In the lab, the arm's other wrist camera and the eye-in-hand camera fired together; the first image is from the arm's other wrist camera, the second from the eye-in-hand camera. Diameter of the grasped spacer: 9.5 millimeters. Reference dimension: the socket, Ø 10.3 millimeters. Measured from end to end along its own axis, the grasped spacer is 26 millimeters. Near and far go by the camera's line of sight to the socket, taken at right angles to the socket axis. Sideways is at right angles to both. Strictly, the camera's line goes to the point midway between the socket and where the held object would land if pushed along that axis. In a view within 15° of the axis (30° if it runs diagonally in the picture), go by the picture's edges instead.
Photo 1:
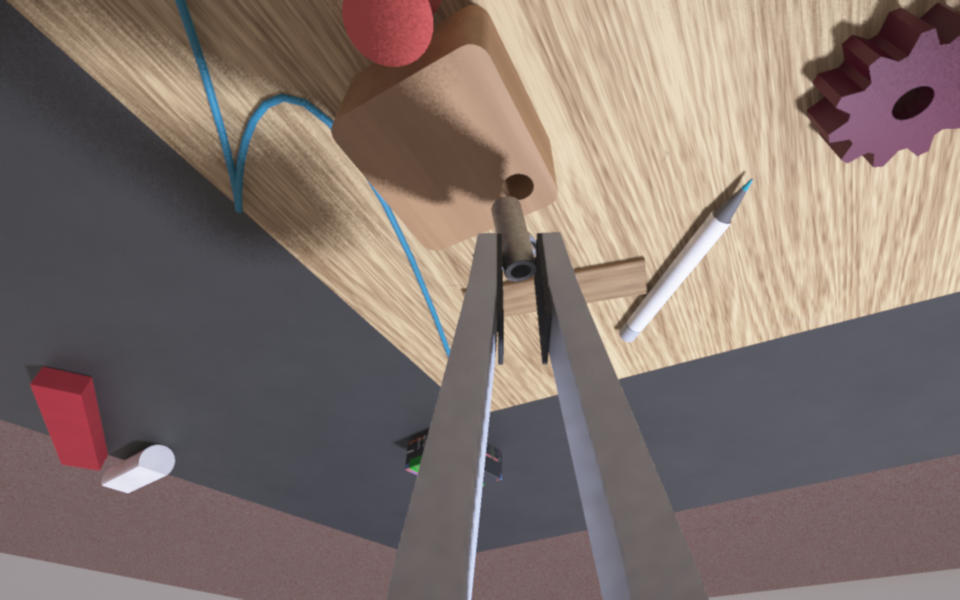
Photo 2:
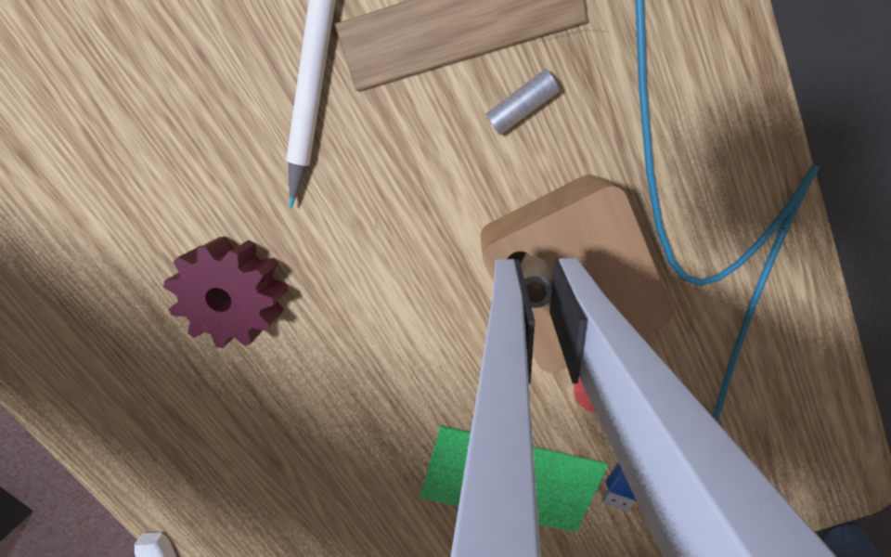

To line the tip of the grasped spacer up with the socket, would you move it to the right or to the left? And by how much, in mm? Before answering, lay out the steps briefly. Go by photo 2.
Tip at [535, 271], socket at [519, 264]
Gap along the axis ≈ 9.6 mm
Pushed straight in, it lands at [531, 262]
Its miss has a component of 11.8 px to the right
Scale that way ≈ 2.86 px/mm
Offset = 11.8 / 2.86 = 4.1 mm
Answer: 4.1 mm left

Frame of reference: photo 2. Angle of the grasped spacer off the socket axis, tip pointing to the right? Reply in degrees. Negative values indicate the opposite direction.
5

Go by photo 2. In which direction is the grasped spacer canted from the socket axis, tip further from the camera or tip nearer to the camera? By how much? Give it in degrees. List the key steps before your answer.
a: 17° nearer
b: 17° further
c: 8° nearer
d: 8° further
If it were straight, the grasped spacer would be seen about 21° from end-on
It's seen about 13° from end-on
Its tail end leans 21 - 13 = 8° nearer to the camera, so its tip points further from the camera
Answer: d

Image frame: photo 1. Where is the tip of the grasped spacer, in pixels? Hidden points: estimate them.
[506, 208]

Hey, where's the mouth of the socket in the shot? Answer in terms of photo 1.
[518, 187]

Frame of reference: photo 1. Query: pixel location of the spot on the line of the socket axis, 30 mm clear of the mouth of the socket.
[522, 249]

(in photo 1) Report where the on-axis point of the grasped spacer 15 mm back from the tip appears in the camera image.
[514, 243]

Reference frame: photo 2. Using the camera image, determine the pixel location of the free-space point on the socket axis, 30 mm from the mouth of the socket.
[531, 297]

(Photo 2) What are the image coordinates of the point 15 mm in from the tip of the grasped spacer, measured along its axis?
[535, 282]

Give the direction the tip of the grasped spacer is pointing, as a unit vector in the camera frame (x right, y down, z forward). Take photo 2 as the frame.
[0.19, -0.24, 0.95]

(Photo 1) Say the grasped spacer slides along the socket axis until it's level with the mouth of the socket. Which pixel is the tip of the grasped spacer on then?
[505, 189]
